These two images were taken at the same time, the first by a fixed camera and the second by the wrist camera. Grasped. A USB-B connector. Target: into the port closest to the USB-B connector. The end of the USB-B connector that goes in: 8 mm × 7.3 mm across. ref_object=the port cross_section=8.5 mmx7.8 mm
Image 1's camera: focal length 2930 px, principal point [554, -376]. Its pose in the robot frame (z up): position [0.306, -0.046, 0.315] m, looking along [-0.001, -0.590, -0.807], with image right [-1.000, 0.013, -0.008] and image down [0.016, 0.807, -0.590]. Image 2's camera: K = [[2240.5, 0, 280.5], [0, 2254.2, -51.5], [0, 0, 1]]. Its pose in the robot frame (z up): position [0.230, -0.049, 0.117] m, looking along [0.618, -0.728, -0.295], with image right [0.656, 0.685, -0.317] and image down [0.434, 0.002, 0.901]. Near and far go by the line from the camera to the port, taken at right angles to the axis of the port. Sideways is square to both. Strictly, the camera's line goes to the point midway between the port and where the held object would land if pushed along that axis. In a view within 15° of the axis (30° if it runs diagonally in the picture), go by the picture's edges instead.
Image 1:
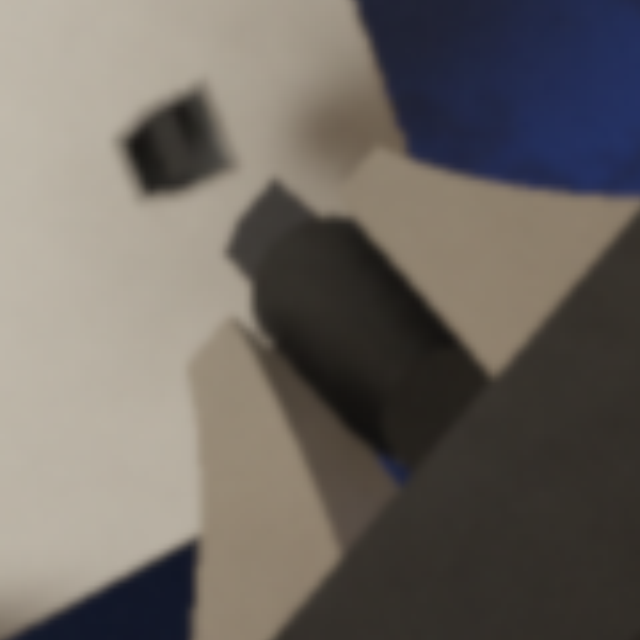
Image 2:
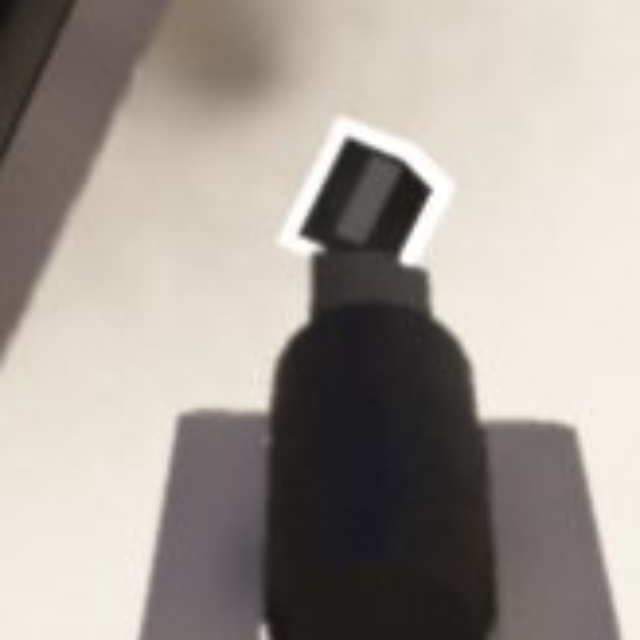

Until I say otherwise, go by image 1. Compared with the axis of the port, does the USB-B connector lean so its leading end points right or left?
left

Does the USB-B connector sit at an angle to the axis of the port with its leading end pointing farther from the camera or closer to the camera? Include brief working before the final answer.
If it were straight, the USB-B connector would be seen about 35° from end-on
It's seen about 31° from end-on
Its back end leans 35 - 31 = 4° closer to the camera, so its leading end points farther from the camera
Answer: farther

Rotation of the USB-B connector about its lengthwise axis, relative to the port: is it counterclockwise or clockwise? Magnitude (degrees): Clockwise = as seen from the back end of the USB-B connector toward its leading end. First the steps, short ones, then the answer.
Across its leading end, its midline runs from [245, 272] to [305, 202]
Matched to the port, that would run from [235, 259] to [314, 215]
So it's rolled about 24° counterclockwise
Answer: 24 degrees counterclockwise
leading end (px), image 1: [275, 237]
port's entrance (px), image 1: [174, 148]
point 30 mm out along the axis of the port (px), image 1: [293, 319]
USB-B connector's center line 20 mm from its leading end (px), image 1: [372, 335]
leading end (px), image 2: [367, 307]
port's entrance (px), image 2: [369, 204]
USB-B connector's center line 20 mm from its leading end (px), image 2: [375, 491]
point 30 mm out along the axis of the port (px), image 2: [429, 415]
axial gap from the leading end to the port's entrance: 18.7 mm
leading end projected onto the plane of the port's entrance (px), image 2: [337, 188]
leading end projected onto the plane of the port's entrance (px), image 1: [203, 136]
